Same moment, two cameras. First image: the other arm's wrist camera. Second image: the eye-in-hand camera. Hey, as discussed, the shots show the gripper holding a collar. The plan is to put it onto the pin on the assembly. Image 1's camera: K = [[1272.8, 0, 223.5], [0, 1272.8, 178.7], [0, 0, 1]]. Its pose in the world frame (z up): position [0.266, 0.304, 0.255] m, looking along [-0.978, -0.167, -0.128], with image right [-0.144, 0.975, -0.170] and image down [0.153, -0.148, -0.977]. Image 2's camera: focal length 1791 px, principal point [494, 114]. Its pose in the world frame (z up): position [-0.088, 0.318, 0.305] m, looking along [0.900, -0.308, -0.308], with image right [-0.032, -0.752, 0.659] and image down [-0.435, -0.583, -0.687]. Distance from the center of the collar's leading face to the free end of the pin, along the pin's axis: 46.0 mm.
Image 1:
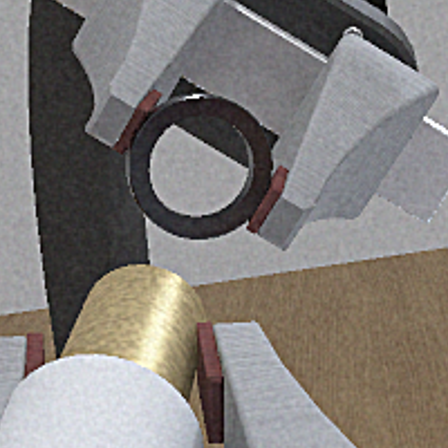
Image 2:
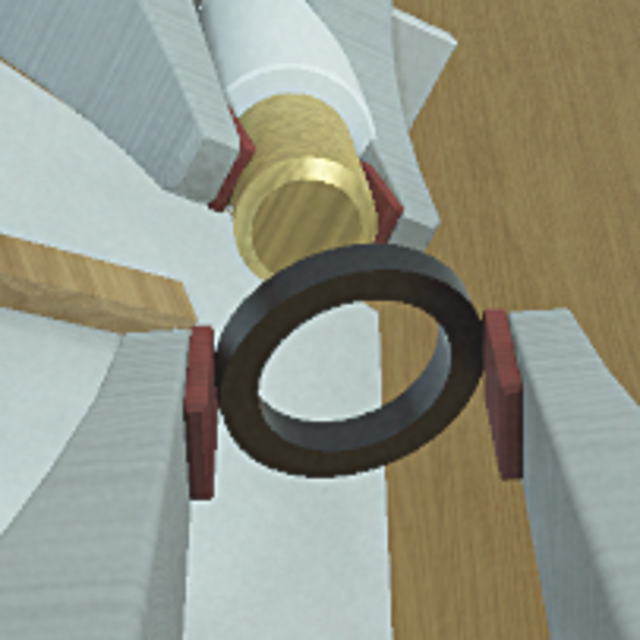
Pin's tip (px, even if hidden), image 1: [147, 314]
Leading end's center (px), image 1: [202, 168]
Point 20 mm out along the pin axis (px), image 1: [168, 254]
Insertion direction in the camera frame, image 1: [-0.10, 0.36, -0.93]
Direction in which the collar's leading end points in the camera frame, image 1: [0.19, 0.16, -0.97]
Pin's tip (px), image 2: [306, 231]
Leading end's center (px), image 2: [345, 348]
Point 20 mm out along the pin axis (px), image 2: [320, 295]
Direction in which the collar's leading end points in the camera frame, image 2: [-0.32, -0.56, 0.77]
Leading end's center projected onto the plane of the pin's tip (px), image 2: [308, 190]
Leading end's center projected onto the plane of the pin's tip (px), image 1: [161, 285]
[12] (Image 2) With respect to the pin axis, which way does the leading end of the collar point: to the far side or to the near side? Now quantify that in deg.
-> 20° to the near side
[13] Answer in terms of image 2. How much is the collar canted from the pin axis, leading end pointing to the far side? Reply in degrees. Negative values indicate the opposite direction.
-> -20
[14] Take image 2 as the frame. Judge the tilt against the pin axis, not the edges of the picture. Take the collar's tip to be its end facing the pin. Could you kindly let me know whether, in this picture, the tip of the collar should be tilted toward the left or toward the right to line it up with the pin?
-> The tip should be tilted toward the right.
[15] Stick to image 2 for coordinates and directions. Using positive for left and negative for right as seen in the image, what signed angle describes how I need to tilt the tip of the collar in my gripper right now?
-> -6°
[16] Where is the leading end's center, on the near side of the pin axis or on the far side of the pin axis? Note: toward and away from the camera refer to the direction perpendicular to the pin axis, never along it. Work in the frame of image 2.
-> Near side
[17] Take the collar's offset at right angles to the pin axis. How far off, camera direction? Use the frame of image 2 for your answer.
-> 4.9 mm too close to the camera.
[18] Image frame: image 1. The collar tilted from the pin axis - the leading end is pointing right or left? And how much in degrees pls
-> 12° right
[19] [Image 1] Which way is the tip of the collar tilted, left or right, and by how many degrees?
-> Right, 12 degrees
